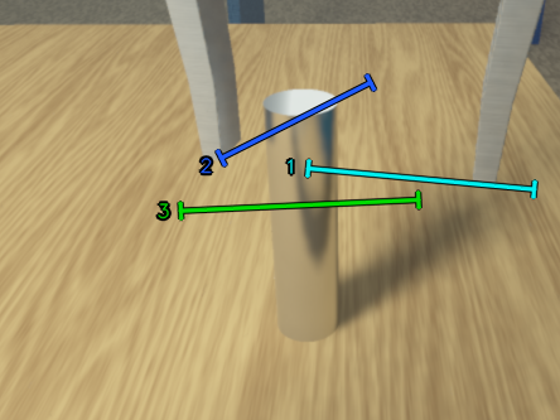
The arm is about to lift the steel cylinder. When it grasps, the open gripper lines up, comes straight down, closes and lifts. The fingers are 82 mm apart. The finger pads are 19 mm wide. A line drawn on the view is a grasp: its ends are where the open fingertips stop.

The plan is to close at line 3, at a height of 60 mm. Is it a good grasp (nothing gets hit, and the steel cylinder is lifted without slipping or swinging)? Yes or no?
Yes
